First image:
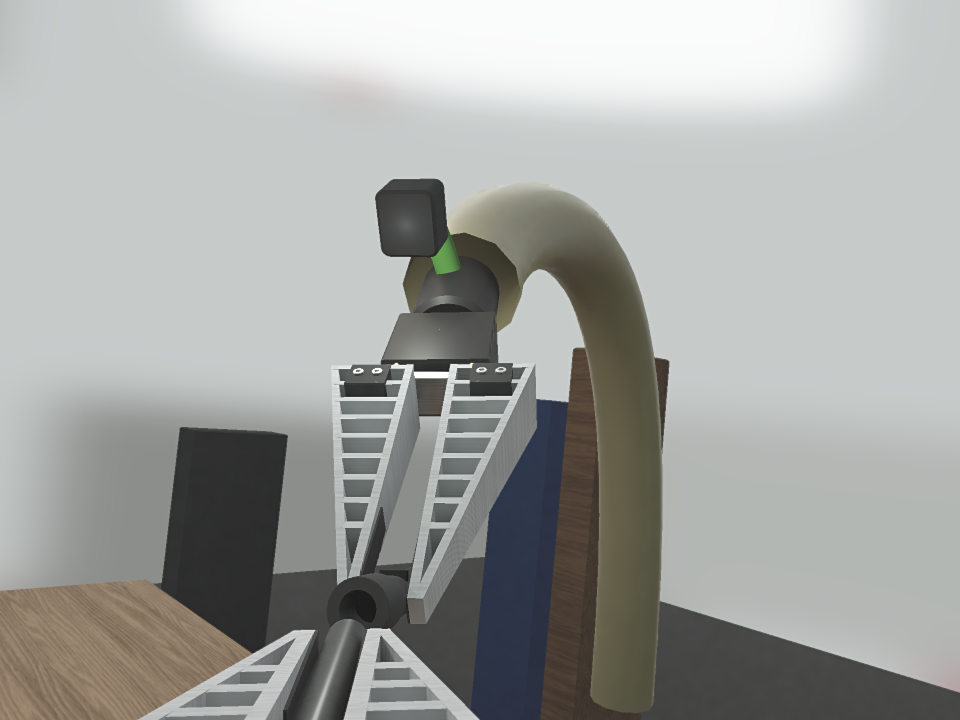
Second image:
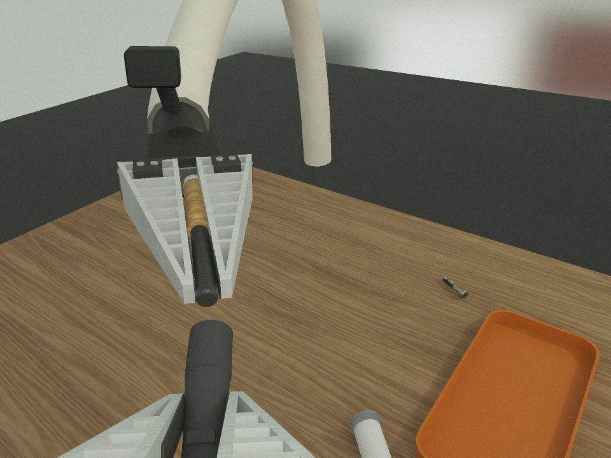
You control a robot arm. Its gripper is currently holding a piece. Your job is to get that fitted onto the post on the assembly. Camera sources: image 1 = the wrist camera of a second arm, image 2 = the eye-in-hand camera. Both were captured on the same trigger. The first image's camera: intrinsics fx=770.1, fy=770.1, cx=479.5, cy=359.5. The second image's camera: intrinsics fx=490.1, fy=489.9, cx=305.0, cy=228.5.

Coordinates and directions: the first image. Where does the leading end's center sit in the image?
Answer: [357, 609]
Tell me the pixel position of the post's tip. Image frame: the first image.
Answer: [347, 638]
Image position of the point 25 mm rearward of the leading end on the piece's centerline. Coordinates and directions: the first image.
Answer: [378, 602]
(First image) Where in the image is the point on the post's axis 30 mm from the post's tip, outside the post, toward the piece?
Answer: [360, 601]
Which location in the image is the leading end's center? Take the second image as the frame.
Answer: [211, 332]
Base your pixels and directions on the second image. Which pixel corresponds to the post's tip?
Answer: [207, 299]
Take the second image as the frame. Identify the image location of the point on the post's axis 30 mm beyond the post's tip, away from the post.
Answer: [213, 347]
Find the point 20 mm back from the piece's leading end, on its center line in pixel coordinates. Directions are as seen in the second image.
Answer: [208, 377]
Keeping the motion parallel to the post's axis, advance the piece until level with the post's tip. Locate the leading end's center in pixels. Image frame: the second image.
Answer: [207, 299]
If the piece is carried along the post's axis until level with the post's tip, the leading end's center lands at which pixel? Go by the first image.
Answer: [347, 637]
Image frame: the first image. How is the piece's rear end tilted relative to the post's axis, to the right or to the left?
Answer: right
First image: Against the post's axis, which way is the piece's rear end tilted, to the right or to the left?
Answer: right
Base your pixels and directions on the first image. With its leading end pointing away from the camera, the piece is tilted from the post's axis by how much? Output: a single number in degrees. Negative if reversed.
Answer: -8
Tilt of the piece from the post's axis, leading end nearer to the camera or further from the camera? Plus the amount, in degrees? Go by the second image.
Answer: 11 degrees nearer
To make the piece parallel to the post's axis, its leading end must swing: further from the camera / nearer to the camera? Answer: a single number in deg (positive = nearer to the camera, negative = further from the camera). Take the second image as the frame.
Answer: -11
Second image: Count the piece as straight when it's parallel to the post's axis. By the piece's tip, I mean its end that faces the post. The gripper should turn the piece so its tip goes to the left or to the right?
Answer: So the tip goes to the left.
